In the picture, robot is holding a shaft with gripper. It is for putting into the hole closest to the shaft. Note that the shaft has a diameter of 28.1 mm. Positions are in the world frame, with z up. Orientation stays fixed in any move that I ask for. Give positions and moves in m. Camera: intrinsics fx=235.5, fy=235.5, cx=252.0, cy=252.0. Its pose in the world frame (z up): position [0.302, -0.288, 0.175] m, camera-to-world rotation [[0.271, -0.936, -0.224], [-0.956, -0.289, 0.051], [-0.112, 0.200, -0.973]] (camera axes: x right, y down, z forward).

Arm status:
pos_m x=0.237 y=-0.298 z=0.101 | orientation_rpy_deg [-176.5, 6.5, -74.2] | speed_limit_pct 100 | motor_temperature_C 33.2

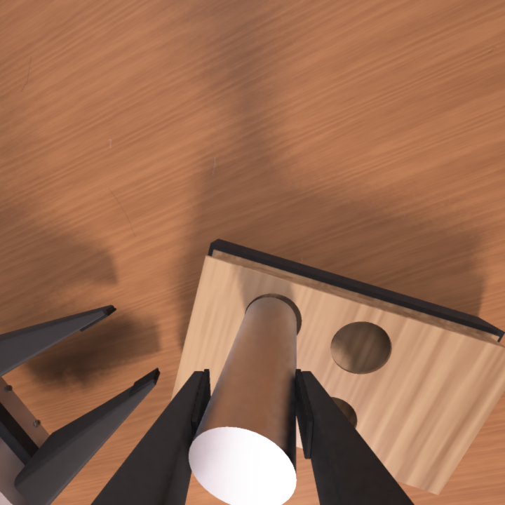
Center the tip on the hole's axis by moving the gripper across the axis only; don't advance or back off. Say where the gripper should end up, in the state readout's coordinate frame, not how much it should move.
x=0.236 y=-0.300 z=0.101
